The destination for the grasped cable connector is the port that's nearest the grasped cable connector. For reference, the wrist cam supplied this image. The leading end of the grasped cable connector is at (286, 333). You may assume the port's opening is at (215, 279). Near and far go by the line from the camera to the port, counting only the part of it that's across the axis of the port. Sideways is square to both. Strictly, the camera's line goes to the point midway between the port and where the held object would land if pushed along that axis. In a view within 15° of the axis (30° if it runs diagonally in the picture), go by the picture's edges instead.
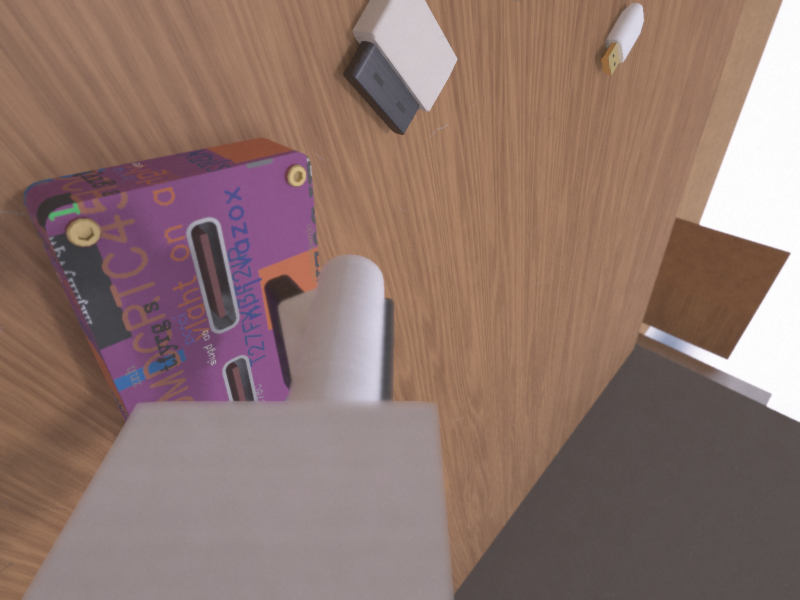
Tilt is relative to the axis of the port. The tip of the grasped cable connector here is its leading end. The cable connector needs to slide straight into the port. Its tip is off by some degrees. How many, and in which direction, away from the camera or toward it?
3 degrees, away from the camera.

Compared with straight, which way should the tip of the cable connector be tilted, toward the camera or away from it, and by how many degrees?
Toward the camera, 3°

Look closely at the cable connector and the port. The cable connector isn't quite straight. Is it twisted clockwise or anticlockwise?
anticlockwise

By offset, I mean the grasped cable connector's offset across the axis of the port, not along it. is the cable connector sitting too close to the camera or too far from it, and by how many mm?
too far from the camera, 1.9 mm

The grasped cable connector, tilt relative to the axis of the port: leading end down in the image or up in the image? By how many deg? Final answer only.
up, 7°

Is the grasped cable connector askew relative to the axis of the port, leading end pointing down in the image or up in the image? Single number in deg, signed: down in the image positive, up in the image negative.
-7
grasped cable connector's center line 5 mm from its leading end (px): (297, 346)
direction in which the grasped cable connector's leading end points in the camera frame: [-0.61, -0.49, 0.63]
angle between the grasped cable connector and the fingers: 37°
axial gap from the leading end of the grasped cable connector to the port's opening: 29.0 mm
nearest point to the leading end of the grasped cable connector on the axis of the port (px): (279, 332)
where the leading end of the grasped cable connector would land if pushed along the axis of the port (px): (222, 281)
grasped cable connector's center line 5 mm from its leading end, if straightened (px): (299, 344)
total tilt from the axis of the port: 8°
